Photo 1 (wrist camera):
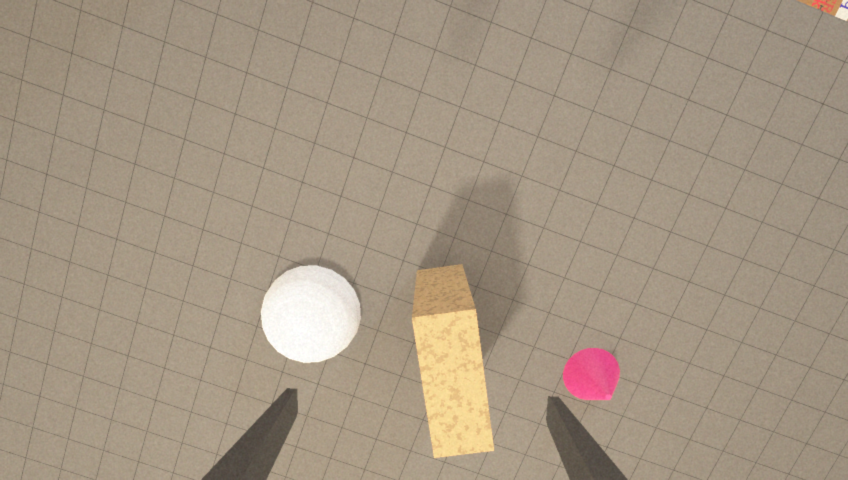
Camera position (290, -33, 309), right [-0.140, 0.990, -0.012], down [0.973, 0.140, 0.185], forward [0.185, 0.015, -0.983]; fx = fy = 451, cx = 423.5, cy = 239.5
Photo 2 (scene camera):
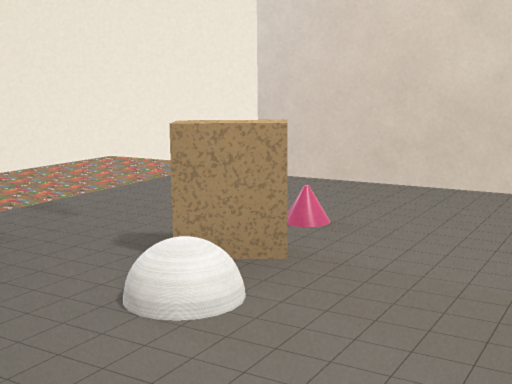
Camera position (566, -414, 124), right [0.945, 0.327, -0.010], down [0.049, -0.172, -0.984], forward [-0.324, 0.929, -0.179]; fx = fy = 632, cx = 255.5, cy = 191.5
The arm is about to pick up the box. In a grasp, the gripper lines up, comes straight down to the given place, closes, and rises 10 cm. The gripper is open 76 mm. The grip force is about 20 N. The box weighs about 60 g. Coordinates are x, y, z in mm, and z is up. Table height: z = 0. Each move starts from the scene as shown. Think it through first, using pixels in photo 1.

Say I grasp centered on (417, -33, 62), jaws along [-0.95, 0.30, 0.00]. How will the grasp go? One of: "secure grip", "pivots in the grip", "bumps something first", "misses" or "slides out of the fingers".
Open fingertips: (371, 424) and (426, 316)
Their height above the table: 62 mm
Way in: a finger hits the box at (419, 335).
Answer: bumps something first

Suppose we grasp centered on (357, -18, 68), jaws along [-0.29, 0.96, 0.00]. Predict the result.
Open fingertips: (370, 290) and (506, 270)
Their height above the table: 68 mm
Way in: clear.
Between the pads: nothing. They close 5 mm to the side of it.
Answer: The fingers miss it, and close on air.

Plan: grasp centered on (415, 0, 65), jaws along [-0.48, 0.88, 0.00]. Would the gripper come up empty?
Open fingertips: (393, 400) and (516, 358)
Their height above the table: 65 mm
Way in: clear.
The fingers overlap it by 29 mm from their tips.
Width at the pads: 34 mm
Once gripped, the pads press on it about 10° from head-on.
Weight: about 60 g
Center of mass: (450, 347), 12 mm horizontally from the middle of where it's gripped
The pads can hold that.
Answer: No

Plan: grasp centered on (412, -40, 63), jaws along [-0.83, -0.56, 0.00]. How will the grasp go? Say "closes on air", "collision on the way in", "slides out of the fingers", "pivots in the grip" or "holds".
Open fingertips: (357, 306) and (415, 416)
Their height above the table: 63 mm
Way in: clear.
Between the pads: nothing. They close 6 mm to the side of it.
Answer: closes on air
